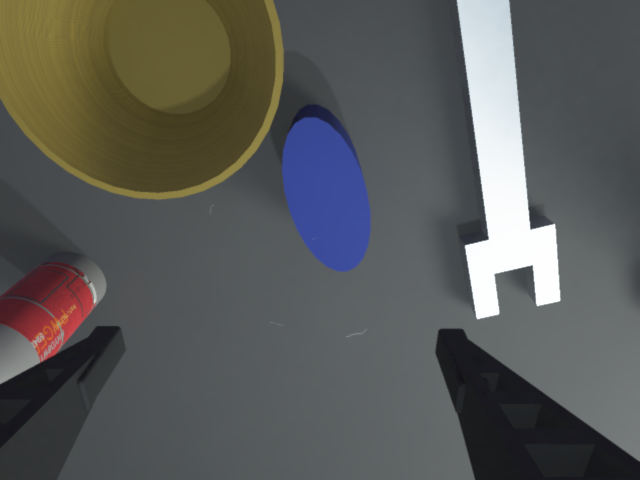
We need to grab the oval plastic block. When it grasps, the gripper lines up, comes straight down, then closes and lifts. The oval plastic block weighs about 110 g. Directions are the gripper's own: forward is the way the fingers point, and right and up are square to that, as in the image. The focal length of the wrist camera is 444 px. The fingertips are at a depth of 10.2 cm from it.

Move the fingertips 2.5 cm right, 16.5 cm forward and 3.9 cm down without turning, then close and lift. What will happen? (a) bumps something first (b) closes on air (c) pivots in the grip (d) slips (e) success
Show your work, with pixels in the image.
Open fingertips: [289, 221] and [409, 222]
Their height above the table: 1.6 cm
Way in: clear.
The fingers overlap it by 2.7 cm from their tips.
Width at the pads: 3.8 cm
Once gripped, the pads press on it about 15° from head-on.
Weight: about 110 g
Center of mass: [327, 187], 2.4 cm horizontally from the middle of where it's gripped
The pads can hold that.
Answer: e

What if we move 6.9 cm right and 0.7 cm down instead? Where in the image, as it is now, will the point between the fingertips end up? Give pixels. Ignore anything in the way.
[571, 365]

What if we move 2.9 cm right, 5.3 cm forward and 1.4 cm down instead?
[376, 277]
